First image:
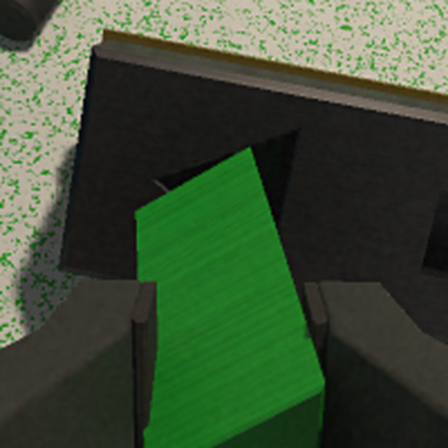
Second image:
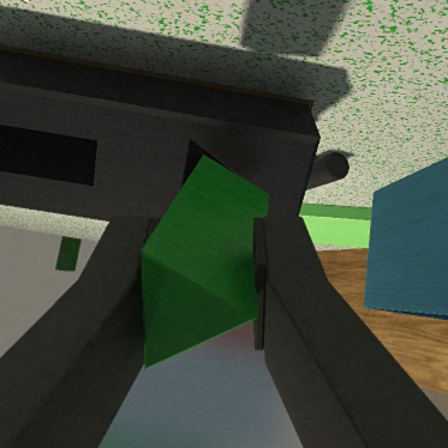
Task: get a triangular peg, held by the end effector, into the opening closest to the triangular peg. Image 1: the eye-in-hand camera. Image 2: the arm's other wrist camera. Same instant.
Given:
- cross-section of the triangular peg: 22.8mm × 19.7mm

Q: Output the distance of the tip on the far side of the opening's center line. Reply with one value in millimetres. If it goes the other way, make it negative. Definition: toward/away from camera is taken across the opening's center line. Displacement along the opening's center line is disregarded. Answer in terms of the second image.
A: -1.0

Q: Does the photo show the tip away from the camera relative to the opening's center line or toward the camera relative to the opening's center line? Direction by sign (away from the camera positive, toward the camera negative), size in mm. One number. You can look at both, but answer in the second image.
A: -1.0

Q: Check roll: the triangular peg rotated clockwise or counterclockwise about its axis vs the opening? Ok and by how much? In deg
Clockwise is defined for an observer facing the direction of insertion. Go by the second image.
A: 11° counterclockwise

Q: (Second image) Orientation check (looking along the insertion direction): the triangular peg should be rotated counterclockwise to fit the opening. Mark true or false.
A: False

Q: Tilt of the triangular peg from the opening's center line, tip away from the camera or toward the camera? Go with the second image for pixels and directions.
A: Away

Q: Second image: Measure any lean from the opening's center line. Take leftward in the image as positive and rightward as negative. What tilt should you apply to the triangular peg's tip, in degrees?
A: 6°

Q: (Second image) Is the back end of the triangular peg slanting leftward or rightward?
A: It slants leftward.
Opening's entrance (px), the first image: (240,196)
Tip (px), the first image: (210,208)
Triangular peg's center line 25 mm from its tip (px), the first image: (223,272)
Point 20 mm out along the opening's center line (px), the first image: (241,218)
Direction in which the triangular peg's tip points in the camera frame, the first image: [-0.07, -0.48, 0.87]
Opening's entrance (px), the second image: (208,182)
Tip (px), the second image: (225,191)
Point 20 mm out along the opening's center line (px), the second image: (206,215)
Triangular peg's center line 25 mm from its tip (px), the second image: (215,218)
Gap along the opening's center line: 7.5 mm
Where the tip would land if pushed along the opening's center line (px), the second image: (225,180)
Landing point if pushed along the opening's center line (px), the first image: (211,200)
